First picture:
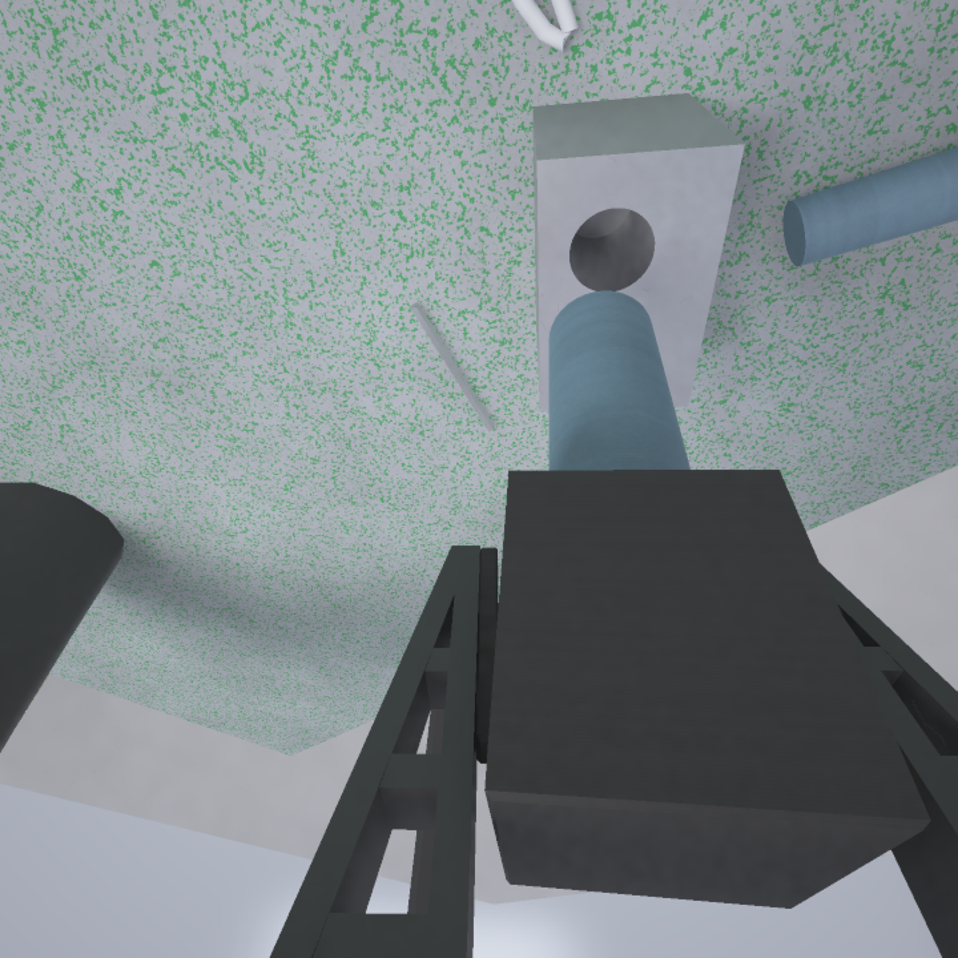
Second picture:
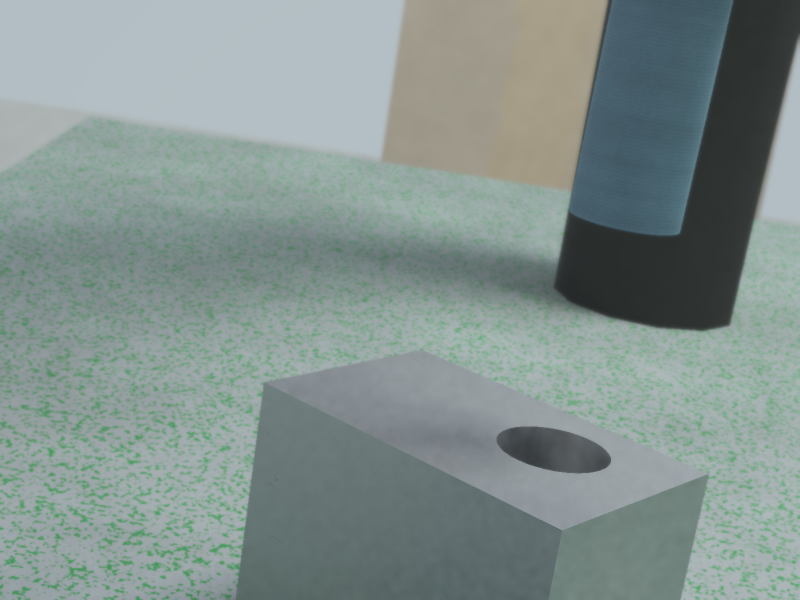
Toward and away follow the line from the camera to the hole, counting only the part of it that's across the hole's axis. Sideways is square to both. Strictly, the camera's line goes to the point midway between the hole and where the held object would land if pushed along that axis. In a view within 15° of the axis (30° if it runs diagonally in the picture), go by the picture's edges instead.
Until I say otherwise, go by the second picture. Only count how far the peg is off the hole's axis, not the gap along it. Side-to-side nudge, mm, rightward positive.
-5 mm
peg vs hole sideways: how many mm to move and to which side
5 mm, left
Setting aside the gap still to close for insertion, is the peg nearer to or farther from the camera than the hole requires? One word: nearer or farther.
farther
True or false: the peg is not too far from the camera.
False
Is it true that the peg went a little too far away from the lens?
Yes
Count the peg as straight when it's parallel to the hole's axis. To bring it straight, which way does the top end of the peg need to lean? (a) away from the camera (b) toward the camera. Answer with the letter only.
b
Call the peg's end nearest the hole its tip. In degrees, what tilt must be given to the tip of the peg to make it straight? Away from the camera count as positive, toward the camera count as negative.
+2°
